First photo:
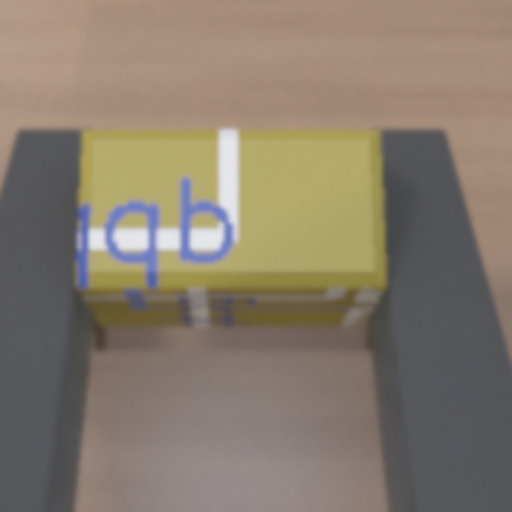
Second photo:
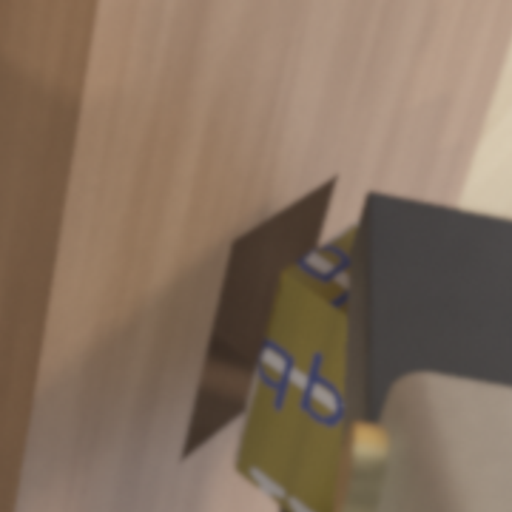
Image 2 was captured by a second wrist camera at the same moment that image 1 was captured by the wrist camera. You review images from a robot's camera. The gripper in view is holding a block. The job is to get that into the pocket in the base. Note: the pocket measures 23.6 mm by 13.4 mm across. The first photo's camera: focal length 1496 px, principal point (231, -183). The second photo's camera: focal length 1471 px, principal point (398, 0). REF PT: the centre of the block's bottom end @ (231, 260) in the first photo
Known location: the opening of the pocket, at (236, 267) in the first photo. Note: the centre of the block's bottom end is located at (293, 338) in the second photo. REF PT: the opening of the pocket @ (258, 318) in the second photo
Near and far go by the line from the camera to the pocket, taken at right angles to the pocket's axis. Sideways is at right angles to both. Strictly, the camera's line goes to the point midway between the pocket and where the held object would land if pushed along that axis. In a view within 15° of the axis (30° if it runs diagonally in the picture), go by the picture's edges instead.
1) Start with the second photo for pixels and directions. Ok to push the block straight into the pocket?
Yes. It's lined up and straight, so slide it straight in.
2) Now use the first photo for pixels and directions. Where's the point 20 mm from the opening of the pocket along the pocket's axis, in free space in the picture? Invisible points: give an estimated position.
(237, 224)
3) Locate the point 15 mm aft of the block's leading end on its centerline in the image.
(231, 227)
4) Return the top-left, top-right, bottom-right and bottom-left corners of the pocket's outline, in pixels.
(99, 188), (372, 188), (378, 351), (93, 351)
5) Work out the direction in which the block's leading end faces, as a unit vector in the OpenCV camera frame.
[0.00, 0.43, 0.90]
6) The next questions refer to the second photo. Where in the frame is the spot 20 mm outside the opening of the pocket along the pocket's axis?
(458, 460)
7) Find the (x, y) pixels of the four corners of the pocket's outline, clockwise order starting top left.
(232, 241), (338, 173), (281, 383), (179, 463)
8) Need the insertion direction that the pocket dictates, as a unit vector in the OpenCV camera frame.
[-0.79, -0.45, 0.41]
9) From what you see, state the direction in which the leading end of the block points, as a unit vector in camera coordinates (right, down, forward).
[-0.79, -0.45, 0.41]
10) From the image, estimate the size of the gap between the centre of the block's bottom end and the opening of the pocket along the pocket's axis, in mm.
3.5
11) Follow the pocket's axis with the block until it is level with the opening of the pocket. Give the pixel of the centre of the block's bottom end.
(260, 315)
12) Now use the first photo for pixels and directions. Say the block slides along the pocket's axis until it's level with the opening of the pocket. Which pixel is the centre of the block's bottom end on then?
(231, 267)
